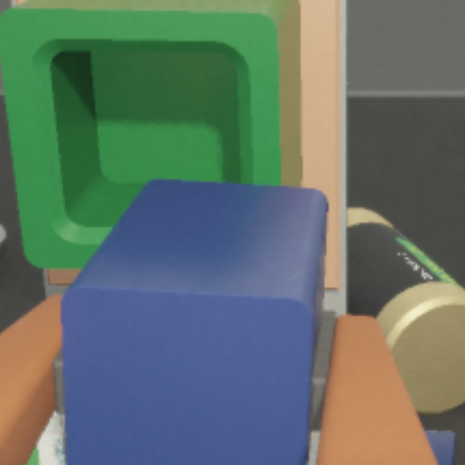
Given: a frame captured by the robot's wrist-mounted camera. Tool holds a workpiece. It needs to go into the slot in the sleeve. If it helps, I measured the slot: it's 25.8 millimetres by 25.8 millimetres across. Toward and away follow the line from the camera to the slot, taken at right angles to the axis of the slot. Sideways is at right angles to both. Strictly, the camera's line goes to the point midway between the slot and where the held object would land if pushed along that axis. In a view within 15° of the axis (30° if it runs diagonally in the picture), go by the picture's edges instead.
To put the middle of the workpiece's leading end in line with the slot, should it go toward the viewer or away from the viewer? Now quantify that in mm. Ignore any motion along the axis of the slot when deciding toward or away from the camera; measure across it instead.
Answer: Toward, 7 mm
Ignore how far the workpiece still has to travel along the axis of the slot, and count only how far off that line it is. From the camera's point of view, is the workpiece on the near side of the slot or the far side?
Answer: The far side.
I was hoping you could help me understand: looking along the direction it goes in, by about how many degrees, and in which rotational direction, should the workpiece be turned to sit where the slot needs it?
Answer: 3° counterclockwise
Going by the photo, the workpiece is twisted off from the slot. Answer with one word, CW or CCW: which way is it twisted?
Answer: CW
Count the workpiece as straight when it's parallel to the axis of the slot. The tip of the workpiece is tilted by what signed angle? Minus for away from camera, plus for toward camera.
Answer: -3°
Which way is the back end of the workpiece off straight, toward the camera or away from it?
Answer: Toward the camera, by 3°.
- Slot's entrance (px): (145, 146)
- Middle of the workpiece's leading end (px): (234, 270)
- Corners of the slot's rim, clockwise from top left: (43, 52), (234, 56), (241, 234), (62, 231)
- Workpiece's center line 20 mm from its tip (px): (213, 329)
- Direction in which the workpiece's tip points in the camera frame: [-0.02, -0.34, 0.94]
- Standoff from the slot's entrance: 9 mm
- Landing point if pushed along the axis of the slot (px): (242, 245)
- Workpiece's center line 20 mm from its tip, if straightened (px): (210, 336)
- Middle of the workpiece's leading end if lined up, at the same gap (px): (130, 166)
